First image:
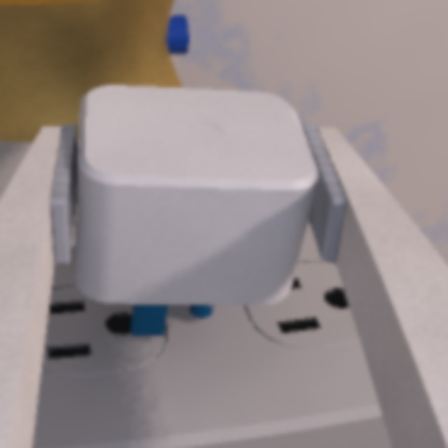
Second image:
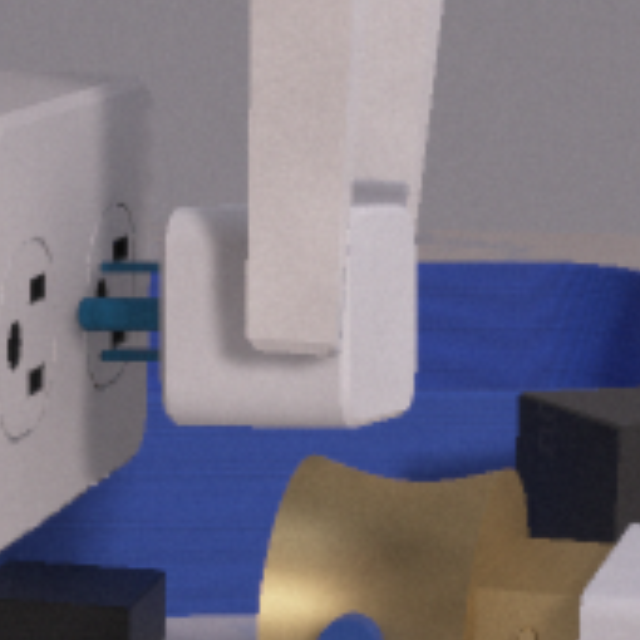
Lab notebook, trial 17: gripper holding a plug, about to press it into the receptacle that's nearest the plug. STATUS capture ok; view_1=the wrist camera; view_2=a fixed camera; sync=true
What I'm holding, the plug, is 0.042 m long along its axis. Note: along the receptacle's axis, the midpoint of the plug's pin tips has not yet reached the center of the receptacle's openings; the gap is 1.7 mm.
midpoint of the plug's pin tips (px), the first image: (171, 311)
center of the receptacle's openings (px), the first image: (92, 326)
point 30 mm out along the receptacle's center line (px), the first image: (85, 200)
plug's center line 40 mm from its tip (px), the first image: (194, 141)
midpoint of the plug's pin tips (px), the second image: (95, 312)
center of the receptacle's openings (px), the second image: (110, 296)
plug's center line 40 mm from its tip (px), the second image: (366, 314)
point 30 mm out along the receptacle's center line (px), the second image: (311, 307)
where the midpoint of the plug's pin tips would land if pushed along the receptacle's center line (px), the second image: (83, 311)
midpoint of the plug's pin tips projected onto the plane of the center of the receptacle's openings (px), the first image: (171, 317)
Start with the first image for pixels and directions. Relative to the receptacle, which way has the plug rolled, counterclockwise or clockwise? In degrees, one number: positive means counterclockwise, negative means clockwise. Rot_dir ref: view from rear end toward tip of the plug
-5.5
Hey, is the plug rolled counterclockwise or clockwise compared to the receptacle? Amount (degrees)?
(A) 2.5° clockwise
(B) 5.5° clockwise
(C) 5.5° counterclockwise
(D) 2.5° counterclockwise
B
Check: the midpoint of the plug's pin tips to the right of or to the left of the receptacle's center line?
right
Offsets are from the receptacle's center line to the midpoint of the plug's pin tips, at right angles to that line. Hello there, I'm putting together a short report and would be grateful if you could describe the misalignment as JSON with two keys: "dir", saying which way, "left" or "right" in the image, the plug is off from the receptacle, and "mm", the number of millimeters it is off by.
{"dir": "right", "mm": 15.6}
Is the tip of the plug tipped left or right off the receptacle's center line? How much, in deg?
left, 4.3°
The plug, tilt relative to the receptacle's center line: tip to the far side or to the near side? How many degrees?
far side, 2.9°
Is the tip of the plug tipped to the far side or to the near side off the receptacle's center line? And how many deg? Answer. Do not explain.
far side, 2.9°
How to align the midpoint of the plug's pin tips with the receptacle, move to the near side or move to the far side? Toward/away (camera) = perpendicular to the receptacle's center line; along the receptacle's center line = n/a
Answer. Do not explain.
near side
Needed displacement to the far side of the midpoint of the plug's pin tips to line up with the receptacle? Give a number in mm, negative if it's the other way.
-2.2
